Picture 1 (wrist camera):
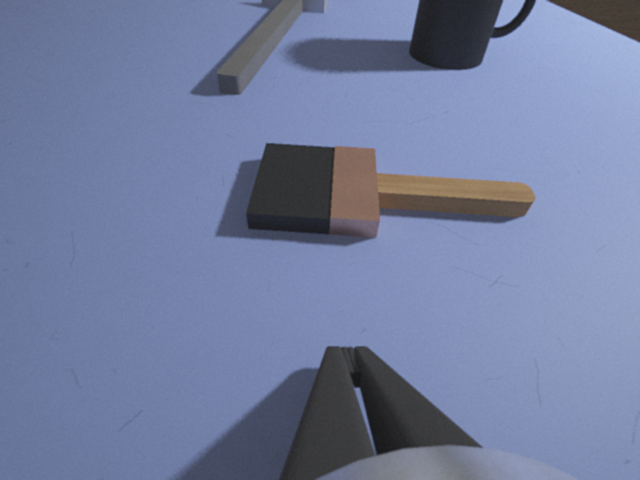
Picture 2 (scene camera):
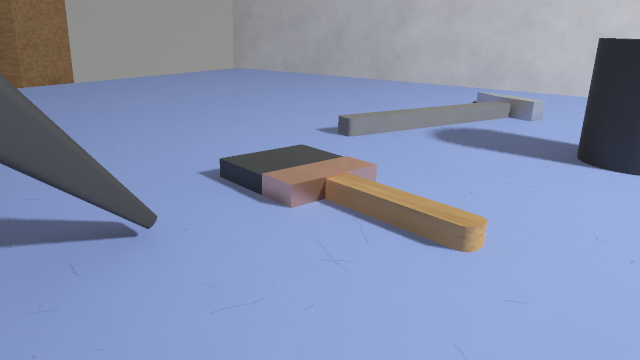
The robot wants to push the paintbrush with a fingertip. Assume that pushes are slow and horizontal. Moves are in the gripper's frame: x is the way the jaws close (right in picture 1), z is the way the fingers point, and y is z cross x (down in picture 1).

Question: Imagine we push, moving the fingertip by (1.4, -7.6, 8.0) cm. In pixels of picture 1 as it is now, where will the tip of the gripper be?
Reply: (360, 183)

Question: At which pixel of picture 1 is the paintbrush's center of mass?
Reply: (359, 188)

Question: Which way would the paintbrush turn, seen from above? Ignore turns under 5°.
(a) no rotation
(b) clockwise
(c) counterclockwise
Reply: a
